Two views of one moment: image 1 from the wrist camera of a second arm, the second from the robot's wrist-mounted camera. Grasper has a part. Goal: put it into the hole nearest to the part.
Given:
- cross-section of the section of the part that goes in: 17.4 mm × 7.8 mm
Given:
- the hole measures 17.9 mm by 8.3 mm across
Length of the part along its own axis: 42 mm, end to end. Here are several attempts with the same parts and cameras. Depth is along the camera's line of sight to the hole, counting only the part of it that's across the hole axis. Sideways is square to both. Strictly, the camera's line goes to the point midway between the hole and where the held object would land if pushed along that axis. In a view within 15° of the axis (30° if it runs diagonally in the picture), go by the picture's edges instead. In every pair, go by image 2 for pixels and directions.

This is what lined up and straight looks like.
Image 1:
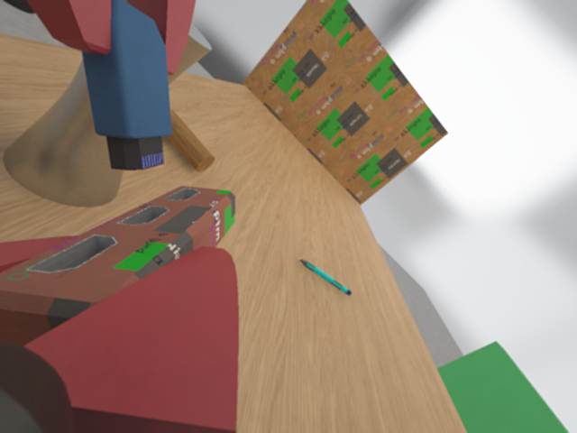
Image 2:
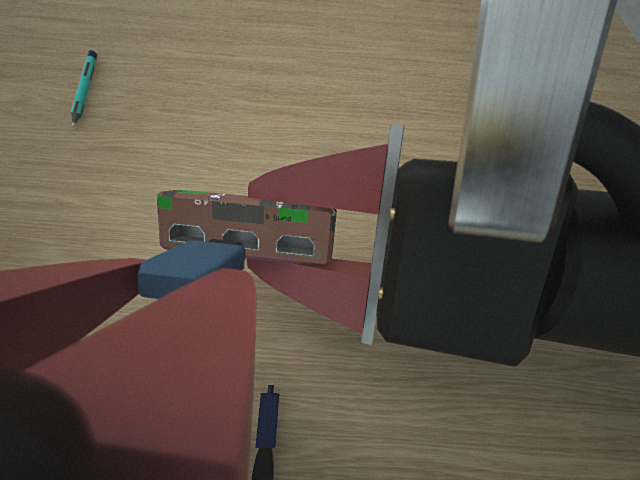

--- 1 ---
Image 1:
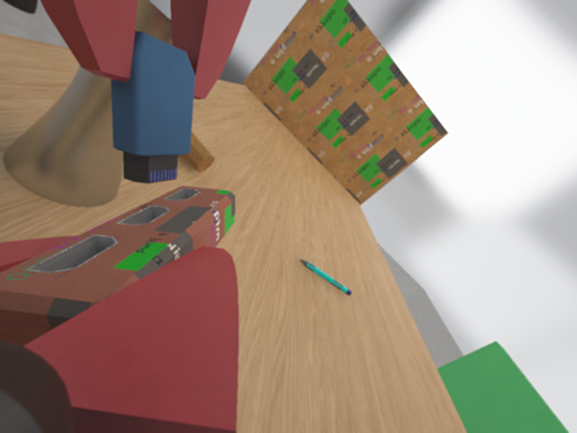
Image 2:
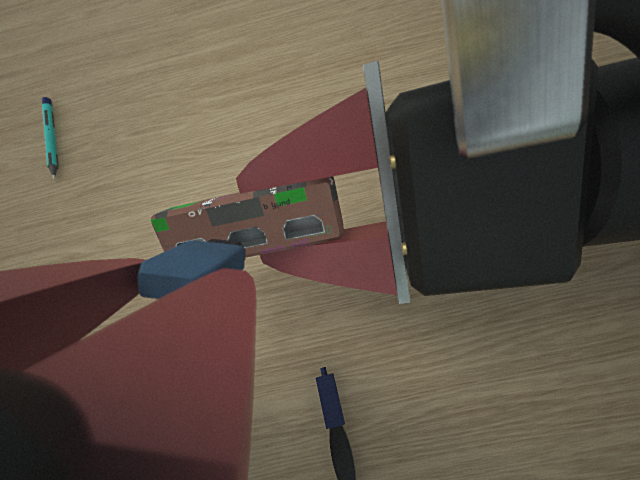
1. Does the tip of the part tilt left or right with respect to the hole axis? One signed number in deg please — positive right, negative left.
3

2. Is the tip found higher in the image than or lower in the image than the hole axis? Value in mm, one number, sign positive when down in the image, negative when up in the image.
1

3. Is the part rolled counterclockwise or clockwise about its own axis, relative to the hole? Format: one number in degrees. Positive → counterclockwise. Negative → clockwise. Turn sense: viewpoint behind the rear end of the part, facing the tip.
-17

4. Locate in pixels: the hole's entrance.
(246, 238)

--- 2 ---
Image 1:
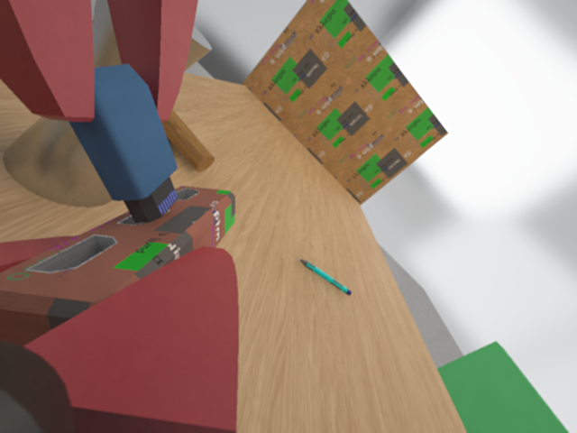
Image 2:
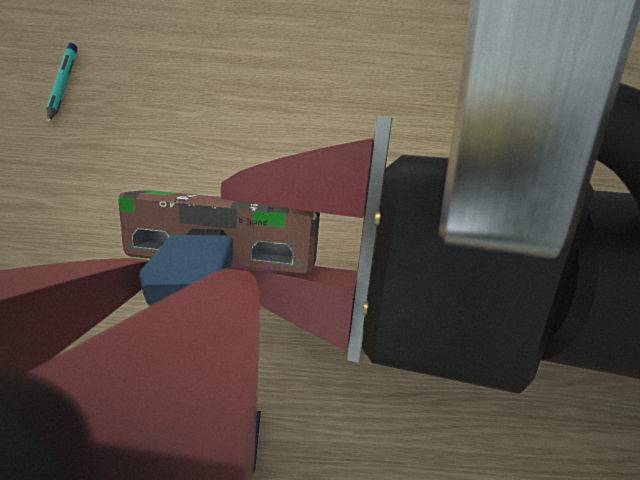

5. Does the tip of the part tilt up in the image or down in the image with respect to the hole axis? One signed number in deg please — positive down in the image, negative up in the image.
-16

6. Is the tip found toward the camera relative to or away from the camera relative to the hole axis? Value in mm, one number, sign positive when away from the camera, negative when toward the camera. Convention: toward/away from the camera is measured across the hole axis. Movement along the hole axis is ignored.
-2

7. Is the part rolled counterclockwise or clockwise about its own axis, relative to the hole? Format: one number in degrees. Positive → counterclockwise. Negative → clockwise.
0

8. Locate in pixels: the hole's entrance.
(211, 245)

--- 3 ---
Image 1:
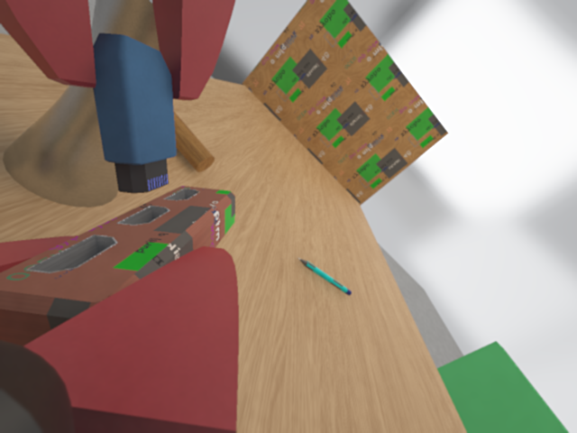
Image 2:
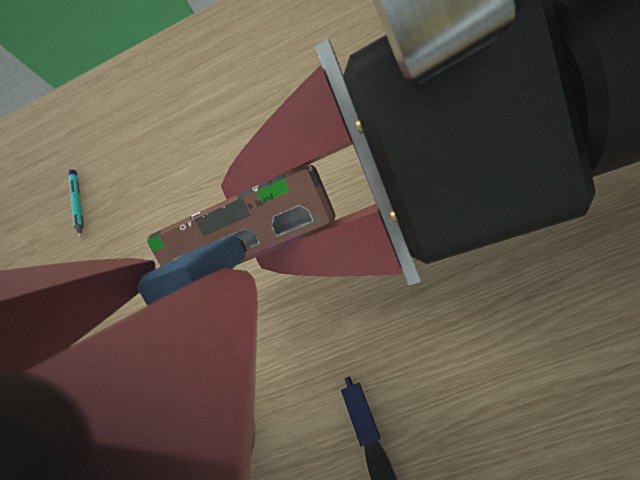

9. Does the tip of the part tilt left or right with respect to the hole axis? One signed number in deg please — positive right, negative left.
0

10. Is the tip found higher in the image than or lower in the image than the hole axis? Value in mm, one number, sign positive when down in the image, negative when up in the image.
1

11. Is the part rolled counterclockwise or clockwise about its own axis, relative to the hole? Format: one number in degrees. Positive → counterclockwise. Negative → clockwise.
-1

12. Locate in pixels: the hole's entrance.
(237, 242)

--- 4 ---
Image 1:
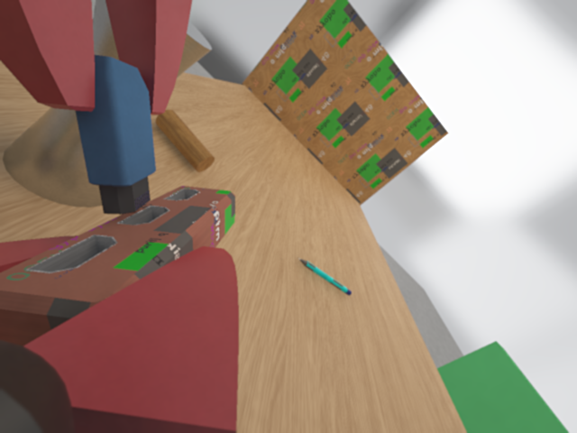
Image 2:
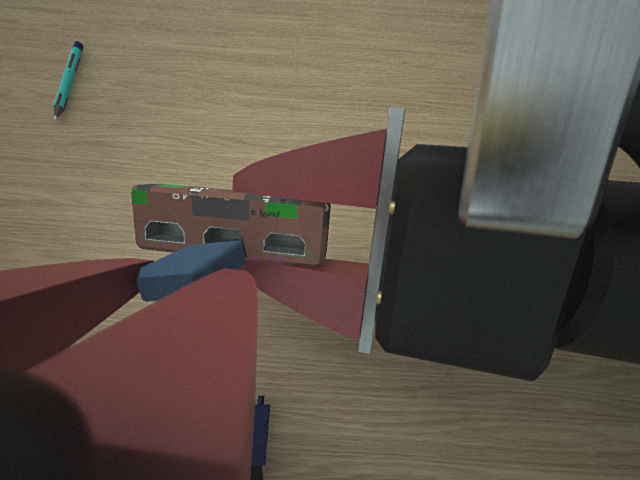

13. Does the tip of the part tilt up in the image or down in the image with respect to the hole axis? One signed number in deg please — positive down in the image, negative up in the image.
0

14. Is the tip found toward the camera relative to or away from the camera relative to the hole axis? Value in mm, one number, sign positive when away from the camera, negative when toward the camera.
0

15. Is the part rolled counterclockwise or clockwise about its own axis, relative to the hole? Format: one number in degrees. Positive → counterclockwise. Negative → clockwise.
11

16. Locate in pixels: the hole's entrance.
(223, 237)

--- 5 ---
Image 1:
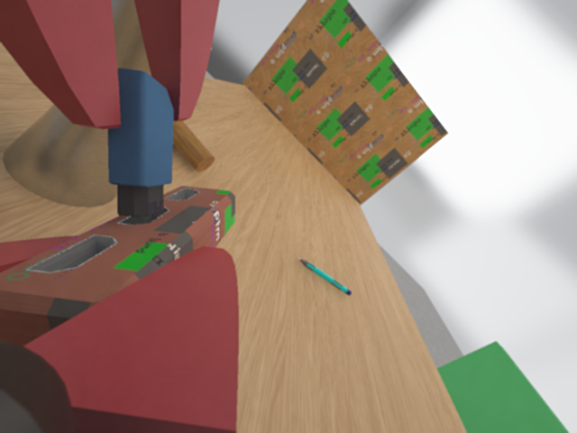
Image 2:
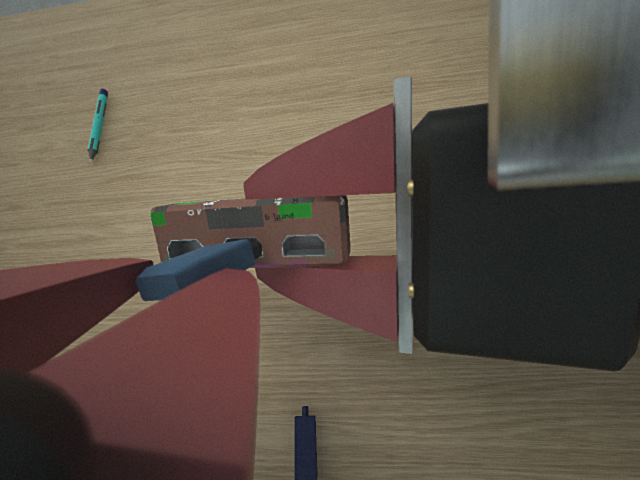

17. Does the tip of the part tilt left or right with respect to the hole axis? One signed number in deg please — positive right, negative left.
11

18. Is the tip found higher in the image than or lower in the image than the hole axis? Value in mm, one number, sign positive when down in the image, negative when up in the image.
0

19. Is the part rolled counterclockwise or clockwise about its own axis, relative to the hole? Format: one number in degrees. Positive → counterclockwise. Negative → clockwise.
9

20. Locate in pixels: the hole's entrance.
(241, 247)
